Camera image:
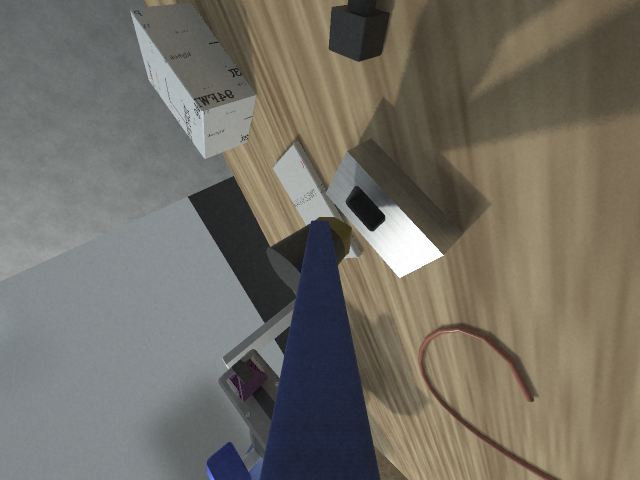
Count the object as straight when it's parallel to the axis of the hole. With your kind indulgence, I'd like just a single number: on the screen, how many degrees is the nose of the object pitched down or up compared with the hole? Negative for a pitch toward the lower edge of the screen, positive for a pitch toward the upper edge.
+5°
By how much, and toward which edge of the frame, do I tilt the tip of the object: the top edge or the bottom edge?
5° toward the bottom edge
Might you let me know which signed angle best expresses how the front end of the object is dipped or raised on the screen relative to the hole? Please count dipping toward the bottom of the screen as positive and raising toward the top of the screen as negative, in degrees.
-5°
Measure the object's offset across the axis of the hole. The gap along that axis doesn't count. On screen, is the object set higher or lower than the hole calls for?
lower
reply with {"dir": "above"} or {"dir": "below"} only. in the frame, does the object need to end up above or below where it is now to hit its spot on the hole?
{"dir": "above"}
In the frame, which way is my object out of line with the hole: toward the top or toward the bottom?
bottom
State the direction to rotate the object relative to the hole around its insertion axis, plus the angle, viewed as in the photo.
clockwise, 25°
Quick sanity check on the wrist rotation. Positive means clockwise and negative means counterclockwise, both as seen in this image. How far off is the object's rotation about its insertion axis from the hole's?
-25°
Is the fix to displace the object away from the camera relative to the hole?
No
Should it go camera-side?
Yes.
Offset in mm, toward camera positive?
-4.4 mm
